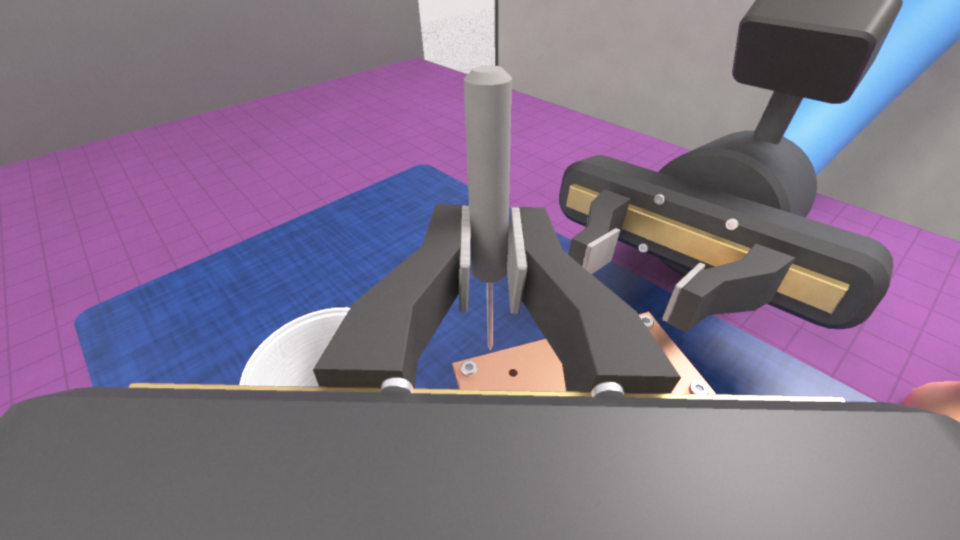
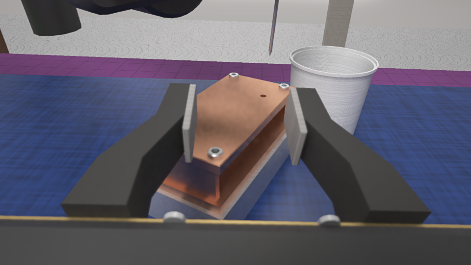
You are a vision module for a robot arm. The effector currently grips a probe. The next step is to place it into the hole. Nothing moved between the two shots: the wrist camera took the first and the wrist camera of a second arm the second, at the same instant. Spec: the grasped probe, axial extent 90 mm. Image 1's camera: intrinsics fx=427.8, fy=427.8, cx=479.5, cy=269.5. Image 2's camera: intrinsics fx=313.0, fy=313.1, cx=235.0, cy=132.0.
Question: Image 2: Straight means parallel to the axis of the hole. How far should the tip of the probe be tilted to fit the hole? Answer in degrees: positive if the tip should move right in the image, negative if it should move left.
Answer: +3°
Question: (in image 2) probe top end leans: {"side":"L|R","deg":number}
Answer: {"side":"R","deg":3}
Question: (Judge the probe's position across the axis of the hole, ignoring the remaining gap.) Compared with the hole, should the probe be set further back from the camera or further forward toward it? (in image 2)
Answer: Further forward
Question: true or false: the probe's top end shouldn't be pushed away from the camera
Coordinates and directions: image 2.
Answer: false
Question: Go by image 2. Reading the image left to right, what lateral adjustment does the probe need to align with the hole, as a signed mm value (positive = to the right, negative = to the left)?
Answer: -1.9 mm
